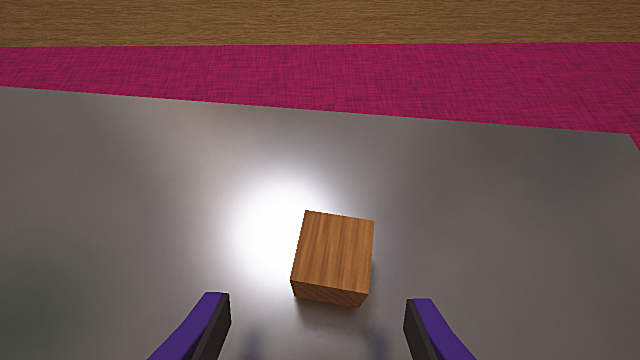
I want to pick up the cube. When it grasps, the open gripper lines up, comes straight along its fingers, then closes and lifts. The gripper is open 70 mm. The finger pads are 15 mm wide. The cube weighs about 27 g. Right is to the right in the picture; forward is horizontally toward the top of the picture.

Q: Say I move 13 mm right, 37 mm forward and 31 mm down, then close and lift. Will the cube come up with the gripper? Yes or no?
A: Yes

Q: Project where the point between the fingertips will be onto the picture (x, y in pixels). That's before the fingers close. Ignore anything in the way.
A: (340, 248)
